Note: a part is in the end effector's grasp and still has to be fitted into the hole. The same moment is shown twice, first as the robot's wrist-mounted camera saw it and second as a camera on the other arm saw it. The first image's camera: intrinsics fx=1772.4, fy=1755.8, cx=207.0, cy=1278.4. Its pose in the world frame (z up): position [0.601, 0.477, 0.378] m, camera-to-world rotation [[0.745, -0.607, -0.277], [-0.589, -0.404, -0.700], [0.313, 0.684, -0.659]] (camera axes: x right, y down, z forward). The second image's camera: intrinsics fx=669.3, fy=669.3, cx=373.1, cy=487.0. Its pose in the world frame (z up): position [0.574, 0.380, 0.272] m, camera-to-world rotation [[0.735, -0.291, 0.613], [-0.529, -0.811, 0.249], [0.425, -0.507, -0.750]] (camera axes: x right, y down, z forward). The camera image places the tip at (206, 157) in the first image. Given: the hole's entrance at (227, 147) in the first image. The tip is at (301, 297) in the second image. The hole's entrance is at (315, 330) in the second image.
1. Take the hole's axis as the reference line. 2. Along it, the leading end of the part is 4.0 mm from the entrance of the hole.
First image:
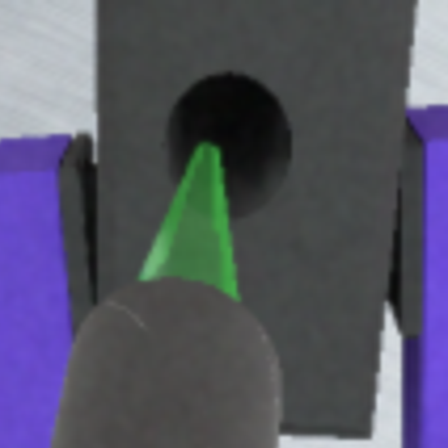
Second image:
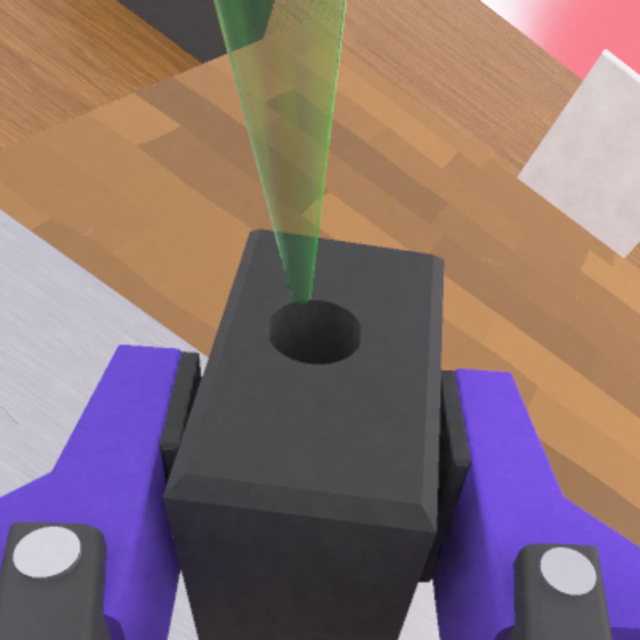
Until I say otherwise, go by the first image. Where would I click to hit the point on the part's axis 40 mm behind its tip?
(167, 435)
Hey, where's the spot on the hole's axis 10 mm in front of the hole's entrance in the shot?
(227, 181)
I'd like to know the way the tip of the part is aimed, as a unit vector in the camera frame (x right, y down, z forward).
[0.06, -0.82, 0.57]
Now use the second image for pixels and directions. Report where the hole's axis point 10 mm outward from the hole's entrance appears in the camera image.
(319, 249)
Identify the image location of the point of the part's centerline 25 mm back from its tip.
(283, 41)
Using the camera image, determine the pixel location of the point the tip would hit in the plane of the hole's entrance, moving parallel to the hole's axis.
(300, 327)
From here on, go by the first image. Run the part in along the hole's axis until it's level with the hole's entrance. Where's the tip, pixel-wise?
(207, 144)
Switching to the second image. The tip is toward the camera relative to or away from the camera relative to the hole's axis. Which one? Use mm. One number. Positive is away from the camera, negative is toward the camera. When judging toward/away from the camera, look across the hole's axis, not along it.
+0.3
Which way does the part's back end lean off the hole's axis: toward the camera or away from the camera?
toward
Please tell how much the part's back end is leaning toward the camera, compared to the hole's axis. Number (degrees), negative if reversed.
+10
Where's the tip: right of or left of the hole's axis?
left
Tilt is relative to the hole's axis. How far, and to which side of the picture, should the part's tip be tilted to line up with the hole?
4° to the left
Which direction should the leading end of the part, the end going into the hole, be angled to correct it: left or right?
left
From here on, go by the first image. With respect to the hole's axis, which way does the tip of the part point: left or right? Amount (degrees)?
right, 3°
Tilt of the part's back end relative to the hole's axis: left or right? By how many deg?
left, 3°
